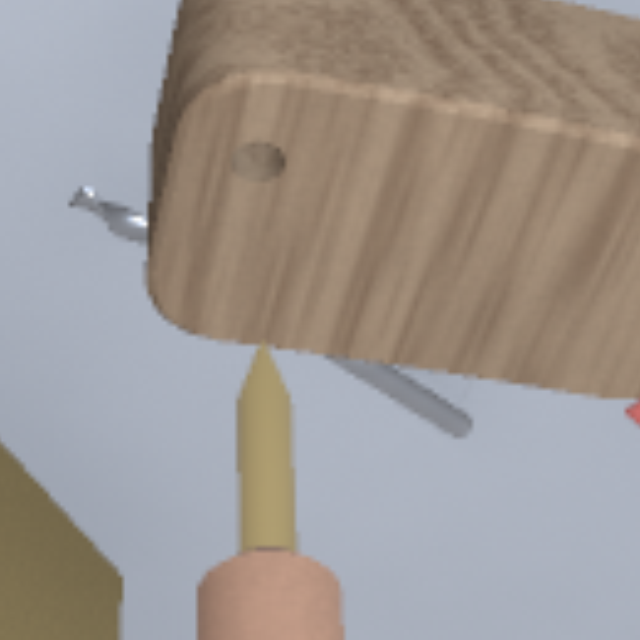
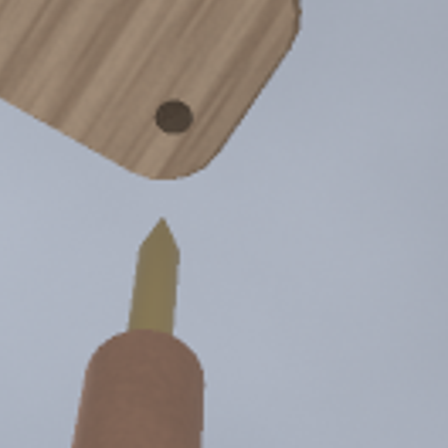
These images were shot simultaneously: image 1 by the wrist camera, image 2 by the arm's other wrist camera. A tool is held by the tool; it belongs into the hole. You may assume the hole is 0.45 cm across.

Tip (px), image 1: (262, 345)
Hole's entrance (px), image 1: (258, 162)
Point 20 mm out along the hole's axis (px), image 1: (262, 321)
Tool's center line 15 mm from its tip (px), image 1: (266, 493)
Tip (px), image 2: (162, 220)
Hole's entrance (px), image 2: (174, 117)
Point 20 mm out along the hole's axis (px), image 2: (164, 206)
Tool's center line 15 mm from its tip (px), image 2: (152, 312)
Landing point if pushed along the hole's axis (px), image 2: (174, 117)
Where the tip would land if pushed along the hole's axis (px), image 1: (257, 162)
